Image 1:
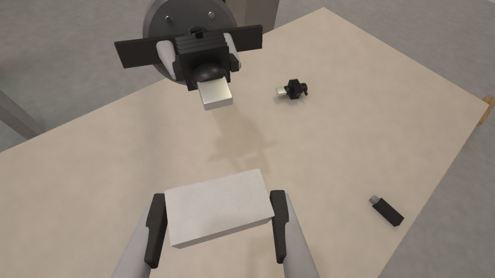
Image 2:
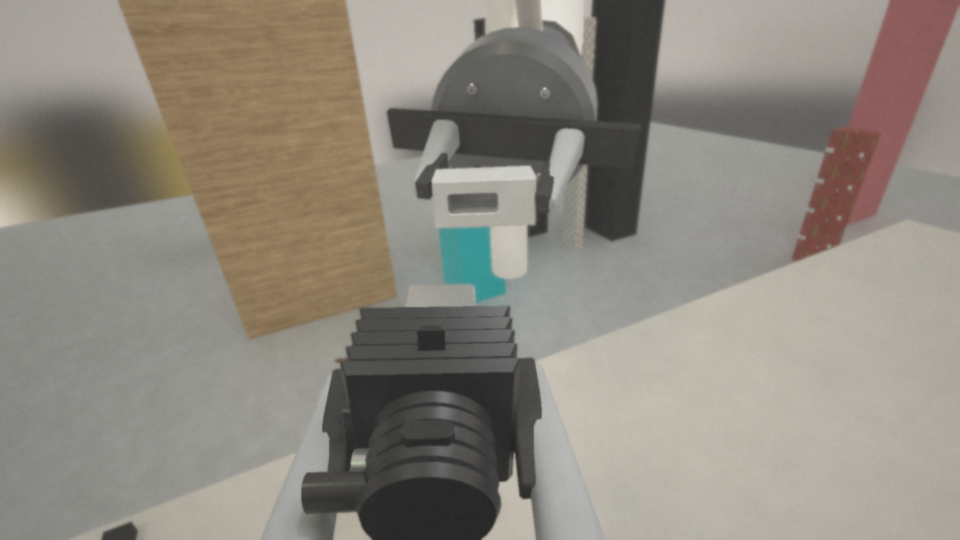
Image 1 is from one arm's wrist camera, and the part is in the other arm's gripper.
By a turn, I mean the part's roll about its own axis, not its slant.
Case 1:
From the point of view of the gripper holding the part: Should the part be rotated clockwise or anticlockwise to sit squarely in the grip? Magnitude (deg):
anticlockwise, 3 degrees
